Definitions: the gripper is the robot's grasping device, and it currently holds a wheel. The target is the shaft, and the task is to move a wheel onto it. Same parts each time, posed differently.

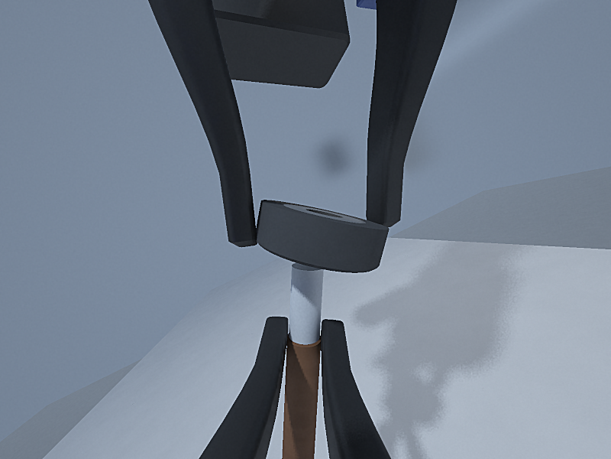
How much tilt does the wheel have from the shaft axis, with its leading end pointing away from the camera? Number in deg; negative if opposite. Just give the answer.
2
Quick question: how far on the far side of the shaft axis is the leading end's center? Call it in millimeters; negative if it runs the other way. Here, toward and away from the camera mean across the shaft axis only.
-5.6
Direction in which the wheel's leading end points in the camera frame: [-0.21, 0.97, 0.15]

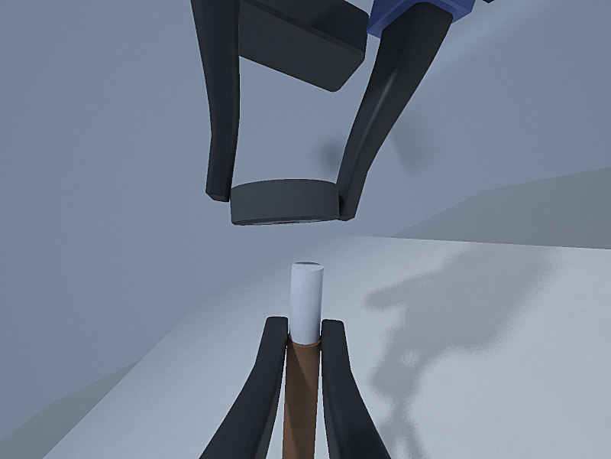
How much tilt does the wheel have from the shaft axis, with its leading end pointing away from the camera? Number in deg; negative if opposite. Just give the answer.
-7
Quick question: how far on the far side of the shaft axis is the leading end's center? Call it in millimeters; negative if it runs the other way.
7.1
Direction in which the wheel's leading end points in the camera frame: [0.06, 1.00, 0.00]

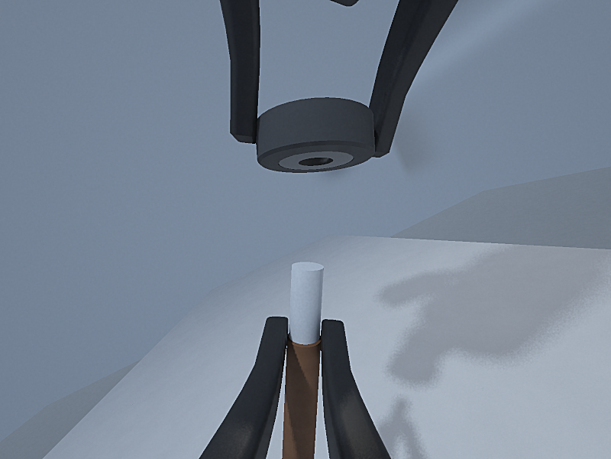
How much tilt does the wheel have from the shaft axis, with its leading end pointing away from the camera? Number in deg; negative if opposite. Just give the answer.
-4
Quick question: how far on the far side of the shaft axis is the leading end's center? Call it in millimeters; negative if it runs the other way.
2.6
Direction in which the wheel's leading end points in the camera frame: [0.06, 1.00, 0.05]
